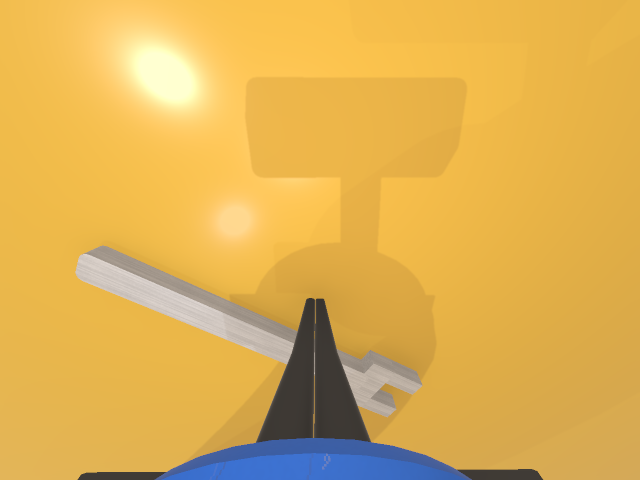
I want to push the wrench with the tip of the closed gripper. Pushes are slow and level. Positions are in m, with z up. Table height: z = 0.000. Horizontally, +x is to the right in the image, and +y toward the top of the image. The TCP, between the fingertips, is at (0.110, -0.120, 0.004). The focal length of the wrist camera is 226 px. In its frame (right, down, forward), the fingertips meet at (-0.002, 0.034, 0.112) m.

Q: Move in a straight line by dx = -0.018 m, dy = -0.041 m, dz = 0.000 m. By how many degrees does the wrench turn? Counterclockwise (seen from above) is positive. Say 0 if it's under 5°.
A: -17
